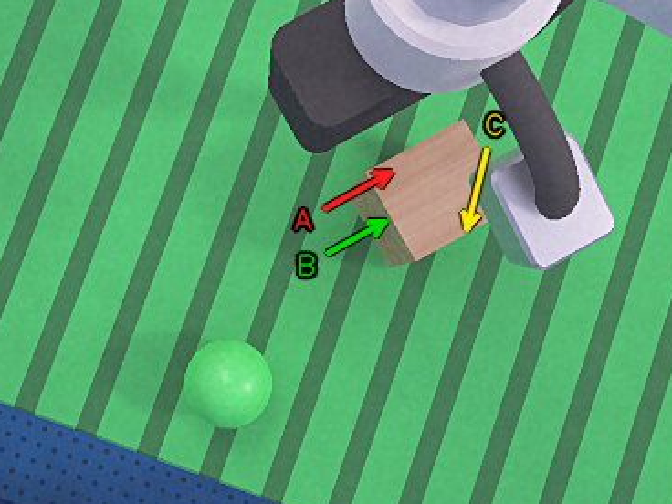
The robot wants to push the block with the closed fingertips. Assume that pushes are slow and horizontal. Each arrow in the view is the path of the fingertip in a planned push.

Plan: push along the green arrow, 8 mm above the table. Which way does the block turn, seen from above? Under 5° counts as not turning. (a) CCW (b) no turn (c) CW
b
